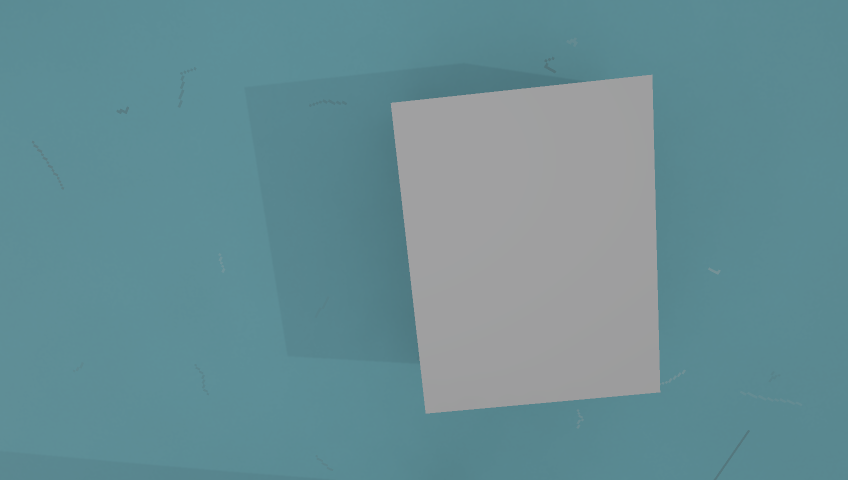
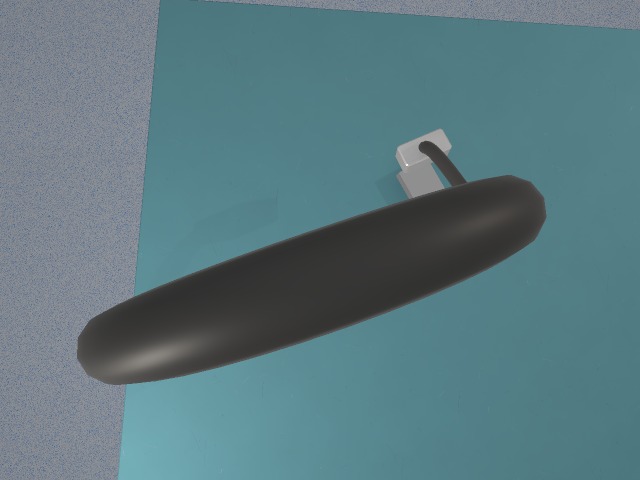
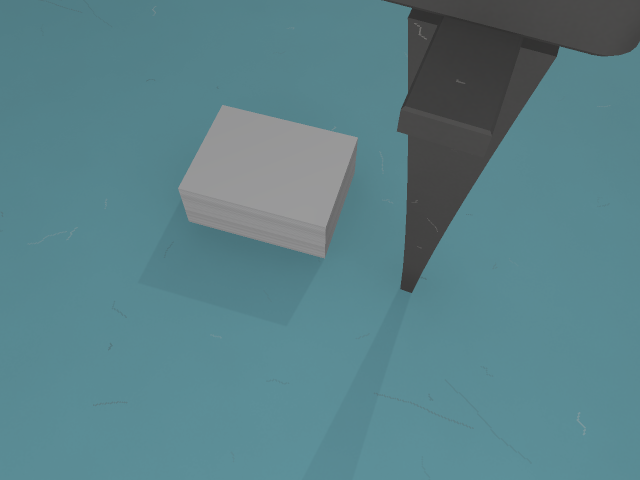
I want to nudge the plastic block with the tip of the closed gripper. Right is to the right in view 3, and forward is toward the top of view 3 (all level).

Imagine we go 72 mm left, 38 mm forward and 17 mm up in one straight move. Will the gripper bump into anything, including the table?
Yes
